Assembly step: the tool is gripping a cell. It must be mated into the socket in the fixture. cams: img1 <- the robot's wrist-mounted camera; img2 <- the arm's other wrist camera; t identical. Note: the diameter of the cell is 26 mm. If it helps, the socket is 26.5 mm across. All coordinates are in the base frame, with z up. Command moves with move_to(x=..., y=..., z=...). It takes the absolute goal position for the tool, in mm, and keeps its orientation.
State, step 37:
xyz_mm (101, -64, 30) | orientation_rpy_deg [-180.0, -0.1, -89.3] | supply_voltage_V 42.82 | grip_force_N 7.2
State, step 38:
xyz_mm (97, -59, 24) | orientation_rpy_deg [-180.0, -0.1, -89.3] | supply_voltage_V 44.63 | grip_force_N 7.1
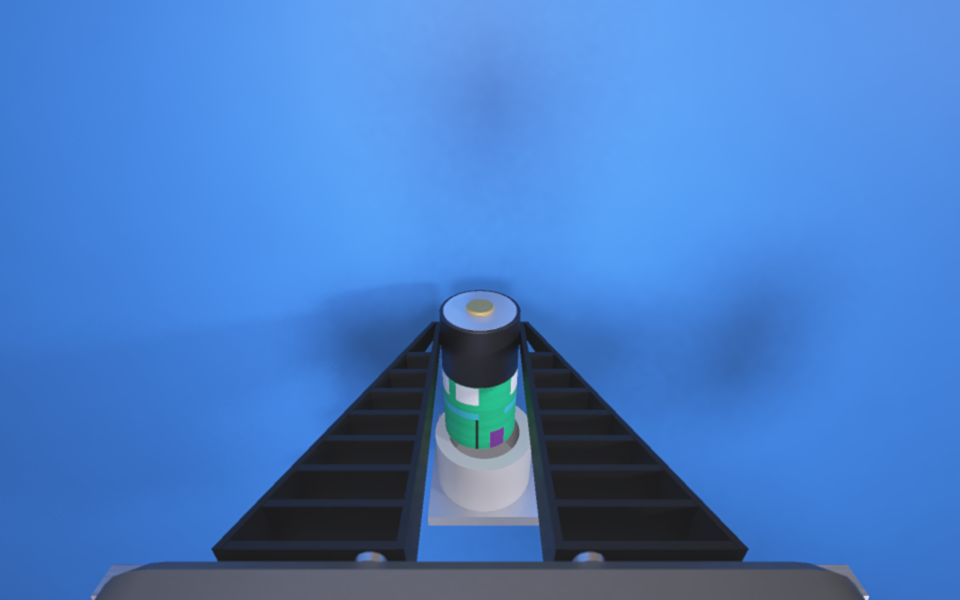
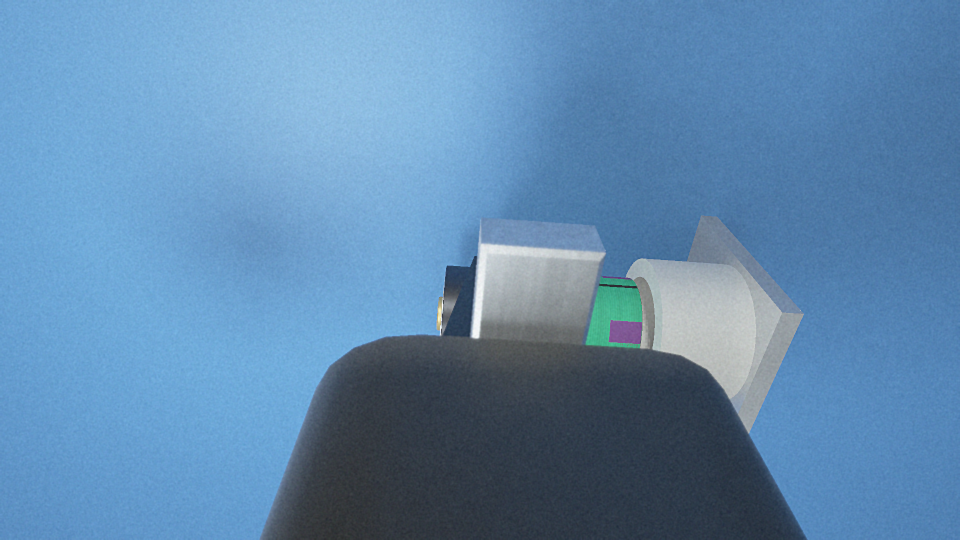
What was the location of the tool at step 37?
(101, -64, 30)

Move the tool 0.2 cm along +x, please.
move_to(x=99, y=-59, z=24)

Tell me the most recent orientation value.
[-180.0, -0.1, -89.3]
